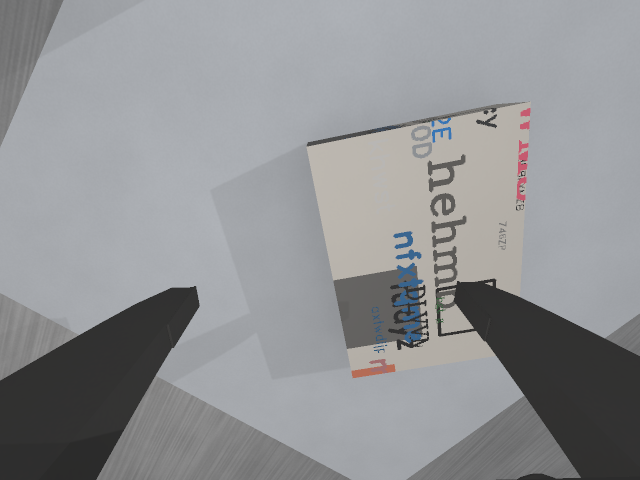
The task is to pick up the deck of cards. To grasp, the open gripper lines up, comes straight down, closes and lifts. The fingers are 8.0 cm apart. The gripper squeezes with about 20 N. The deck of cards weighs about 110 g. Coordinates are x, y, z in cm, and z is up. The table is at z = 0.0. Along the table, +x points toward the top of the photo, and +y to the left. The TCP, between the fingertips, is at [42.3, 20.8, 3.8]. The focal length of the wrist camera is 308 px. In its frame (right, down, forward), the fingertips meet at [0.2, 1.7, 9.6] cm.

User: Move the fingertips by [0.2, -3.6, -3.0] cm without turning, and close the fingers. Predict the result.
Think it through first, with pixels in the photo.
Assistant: Open fingertips: [314, 252] and [514, 248]
Their height above the table: 0.8 cm
Way in: clear.
The fingers overlap it by 1.1 cm from their tips.
Width at the pads: 7.0 cm
Once gripped, the pads press on it about 10° from head-on.
Weight: about 110 g
Center of mass: [418, 253], 0.1 cm horizontally from the middle of where it's gripped
The pads can hold that.
Answer: It's held firmly, and lifts cleanly.
